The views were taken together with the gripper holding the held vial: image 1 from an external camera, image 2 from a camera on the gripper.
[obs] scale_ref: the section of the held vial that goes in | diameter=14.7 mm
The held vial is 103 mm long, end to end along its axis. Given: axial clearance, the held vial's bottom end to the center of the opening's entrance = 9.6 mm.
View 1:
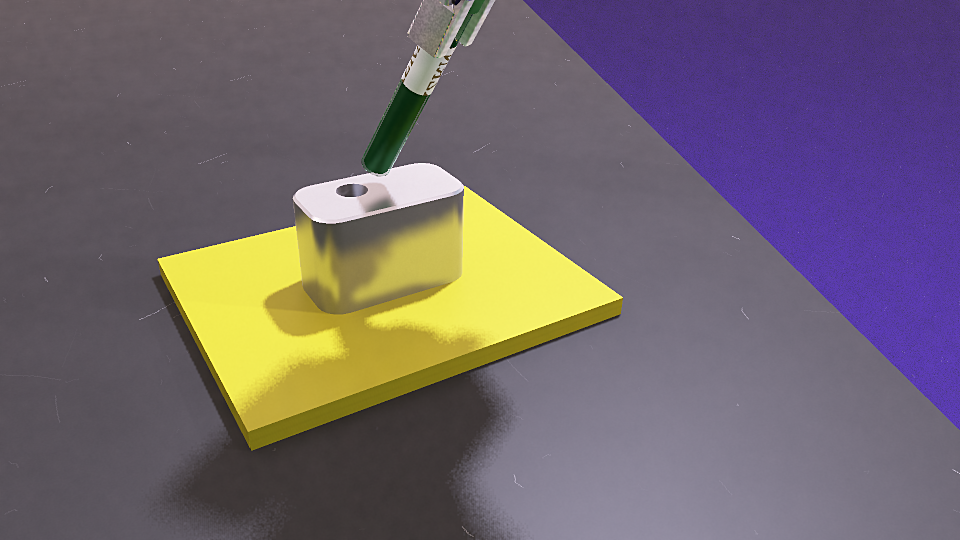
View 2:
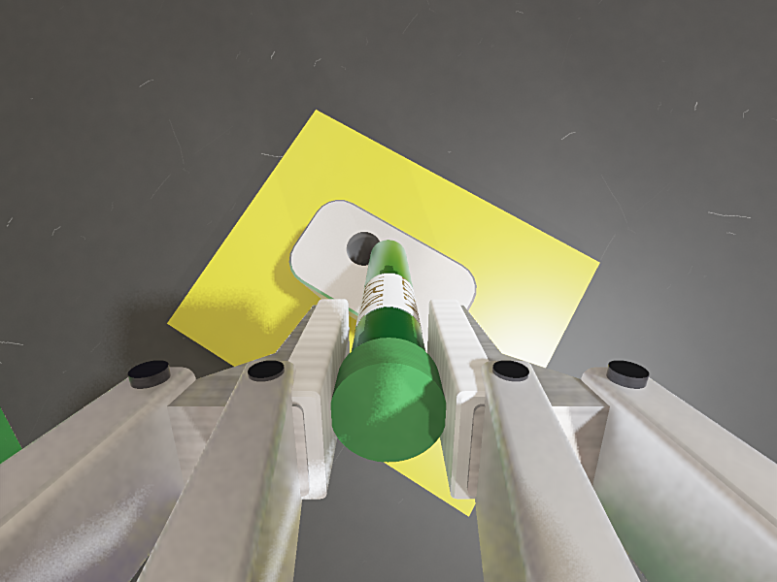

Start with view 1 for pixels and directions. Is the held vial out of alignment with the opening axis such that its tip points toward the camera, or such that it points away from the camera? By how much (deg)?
away, 17.1°
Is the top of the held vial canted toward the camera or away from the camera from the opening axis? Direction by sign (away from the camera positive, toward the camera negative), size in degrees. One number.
-17.1
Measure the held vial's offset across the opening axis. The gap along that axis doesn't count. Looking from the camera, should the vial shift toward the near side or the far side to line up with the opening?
Near side
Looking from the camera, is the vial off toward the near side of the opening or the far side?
Far side
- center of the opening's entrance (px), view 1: (351, 190)
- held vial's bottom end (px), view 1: (374, 167)
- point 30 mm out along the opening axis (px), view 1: (348, 131)
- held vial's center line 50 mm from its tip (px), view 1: (416, 85)
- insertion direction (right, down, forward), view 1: [-0.03, 0.86, 0.51]
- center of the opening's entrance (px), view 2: (363, 248)
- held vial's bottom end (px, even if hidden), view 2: (388, 256)
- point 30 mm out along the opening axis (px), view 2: (357, 224)
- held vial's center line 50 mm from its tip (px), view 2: (388, 297)
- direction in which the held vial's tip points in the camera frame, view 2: [0.00, -0.32, 0.95]
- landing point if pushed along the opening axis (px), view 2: (388, 262)
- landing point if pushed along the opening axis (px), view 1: (375, 185)
